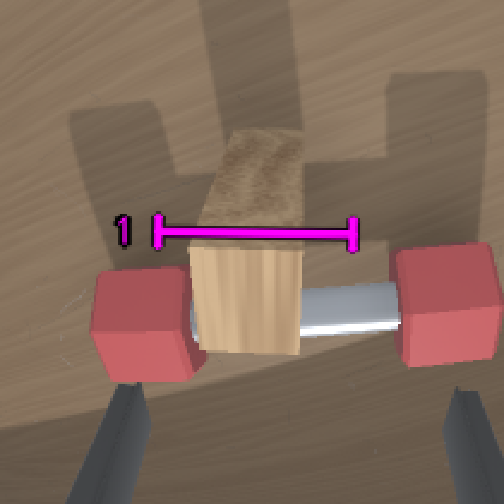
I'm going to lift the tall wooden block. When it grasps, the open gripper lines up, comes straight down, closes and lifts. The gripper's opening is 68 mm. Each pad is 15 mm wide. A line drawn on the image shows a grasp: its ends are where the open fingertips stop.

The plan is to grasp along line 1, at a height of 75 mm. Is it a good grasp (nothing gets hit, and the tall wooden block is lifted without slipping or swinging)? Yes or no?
Yes
